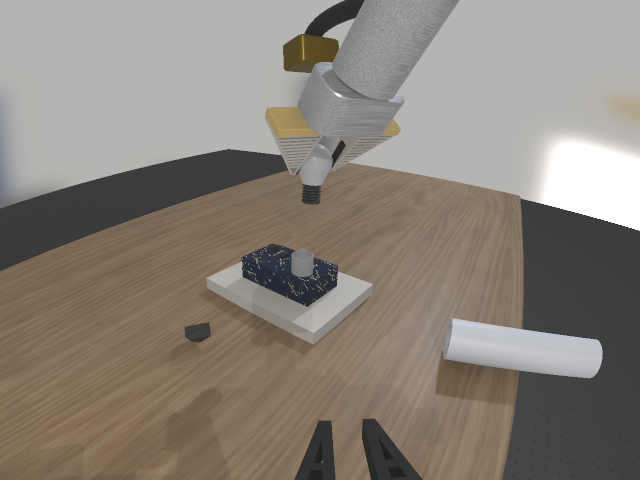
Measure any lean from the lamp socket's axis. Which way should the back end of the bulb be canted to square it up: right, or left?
It should be canted left.
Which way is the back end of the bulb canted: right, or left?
It's canted right.
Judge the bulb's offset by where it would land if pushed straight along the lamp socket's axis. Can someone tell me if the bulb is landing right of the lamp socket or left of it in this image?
It's landing right of it.
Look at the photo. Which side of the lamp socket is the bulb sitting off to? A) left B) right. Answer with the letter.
B
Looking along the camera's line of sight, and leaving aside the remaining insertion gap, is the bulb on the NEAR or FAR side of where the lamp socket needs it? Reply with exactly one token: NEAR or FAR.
NEAR
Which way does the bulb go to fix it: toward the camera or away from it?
Away from the camera, 6.5 mm.
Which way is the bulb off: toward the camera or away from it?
Toward the camera, 6.5 mm.
